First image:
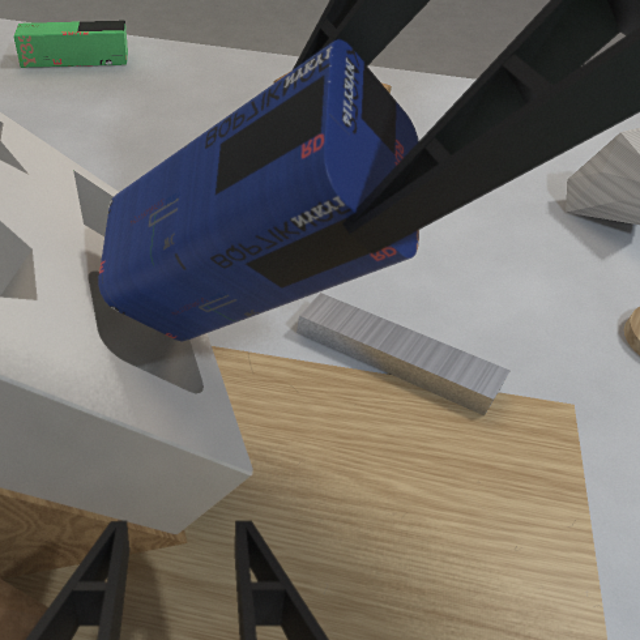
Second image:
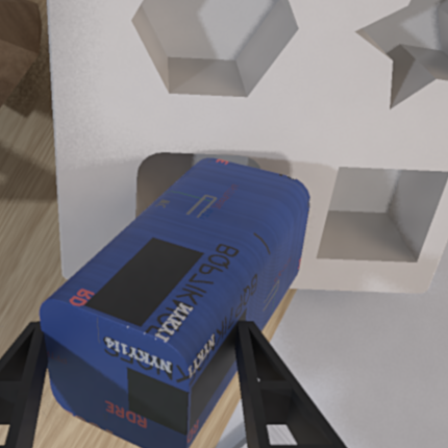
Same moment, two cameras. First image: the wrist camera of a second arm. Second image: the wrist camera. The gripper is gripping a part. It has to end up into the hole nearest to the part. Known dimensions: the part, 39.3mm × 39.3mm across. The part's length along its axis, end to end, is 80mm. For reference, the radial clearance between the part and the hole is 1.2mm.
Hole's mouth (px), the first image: [147, 331]
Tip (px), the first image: [153, 269]
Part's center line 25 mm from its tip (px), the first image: [208, 241]
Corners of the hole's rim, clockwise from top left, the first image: [85, 262], [182, 317], [208, 400], [101, 350]
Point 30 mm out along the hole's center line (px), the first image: [208, 263]
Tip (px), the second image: [246, 221]
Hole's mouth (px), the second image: [196, 209]
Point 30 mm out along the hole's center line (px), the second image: [201, 260]
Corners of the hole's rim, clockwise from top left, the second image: [137, 150], [266, 156], [248, 261], [134, 256]
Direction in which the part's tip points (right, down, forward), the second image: [0.49, -0.52, 0.70]
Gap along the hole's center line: 12.6 mm
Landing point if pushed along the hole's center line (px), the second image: [241, 201]
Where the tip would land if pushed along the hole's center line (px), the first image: [130, 297]
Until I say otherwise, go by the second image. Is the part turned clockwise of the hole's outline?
No.
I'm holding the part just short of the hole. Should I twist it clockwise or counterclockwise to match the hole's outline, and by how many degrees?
Clockwise, 3 degrees.
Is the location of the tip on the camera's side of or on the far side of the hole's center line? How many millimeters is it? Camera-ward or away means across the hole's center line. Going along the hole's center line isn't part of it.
Camera's side, 0.1 mm
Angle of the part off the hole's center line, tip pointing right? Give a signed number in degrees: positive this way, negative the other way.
29
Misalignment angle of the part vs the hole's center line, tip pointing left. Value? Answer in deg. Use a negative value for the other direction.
-29
